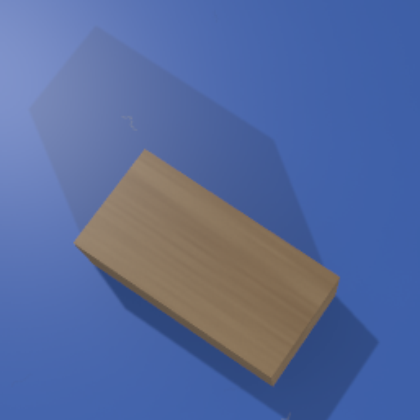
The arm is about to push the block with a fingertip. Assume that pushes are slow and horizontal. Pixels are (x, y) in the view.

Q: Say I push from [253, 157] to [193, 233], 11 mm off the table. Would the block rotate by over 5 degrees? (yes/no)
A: yes
